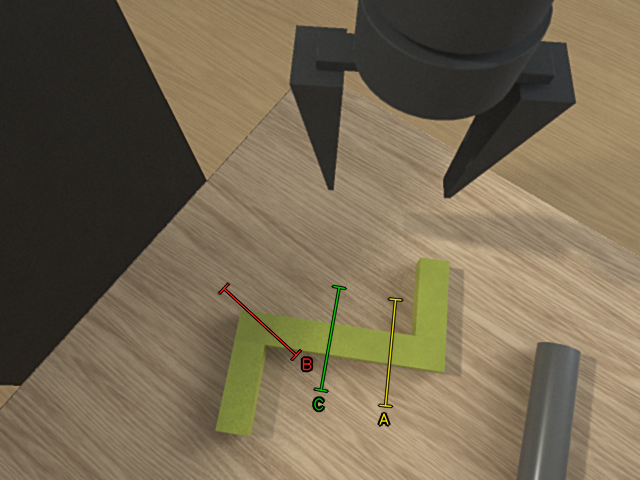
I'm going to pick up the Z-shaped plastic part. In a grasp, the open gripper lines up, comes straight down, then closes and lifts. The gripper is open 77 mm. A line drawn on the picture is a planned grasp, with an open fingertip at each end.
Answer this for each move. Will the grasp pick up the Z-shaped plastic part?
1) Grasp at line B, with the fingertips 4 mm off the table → No
